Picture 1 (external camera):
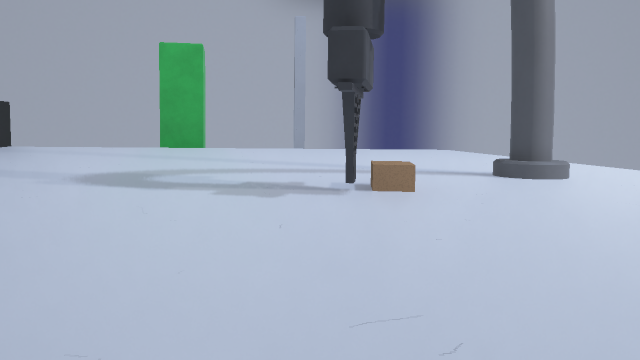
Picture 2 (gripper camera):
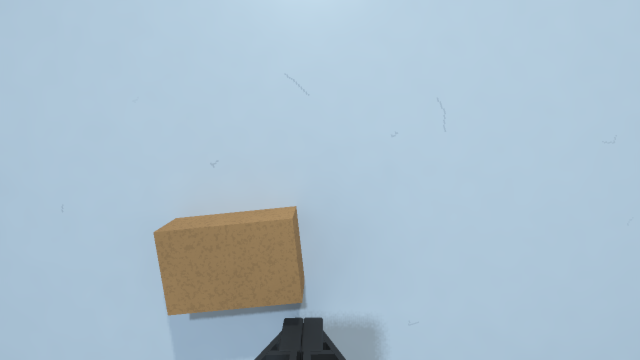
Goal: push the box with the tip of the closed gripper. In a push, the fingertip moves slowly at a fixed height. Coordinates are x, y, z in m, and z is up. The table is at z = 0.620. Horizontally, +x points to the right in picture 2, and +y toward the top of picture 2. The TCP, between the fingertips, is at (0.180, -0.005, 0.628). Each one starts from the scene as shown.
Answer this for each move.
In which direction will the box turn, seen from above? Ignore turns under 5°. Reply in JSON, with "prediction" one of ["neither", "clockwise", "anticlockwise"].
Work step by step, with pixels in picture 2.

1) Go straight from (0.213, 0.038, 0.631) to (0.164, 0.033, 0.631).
Center of mass: (235, 257)
Path: (372, 242) to (267, 252)
The line of the push goes through the center of mass.
That leaves almost no lever to turn it.
Answer: {"prediction": "neither"}

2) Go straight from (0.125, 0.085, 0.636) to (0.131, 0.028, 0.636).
Center of mass: (235, 257)
Path: (176, 143) to (195, 267)
Looking along the push, its line passes 0.018 m right of the center of mass.
Pushing on the right turns it counterclockwise.
Answer: {"prediction": "anticlockwise"}
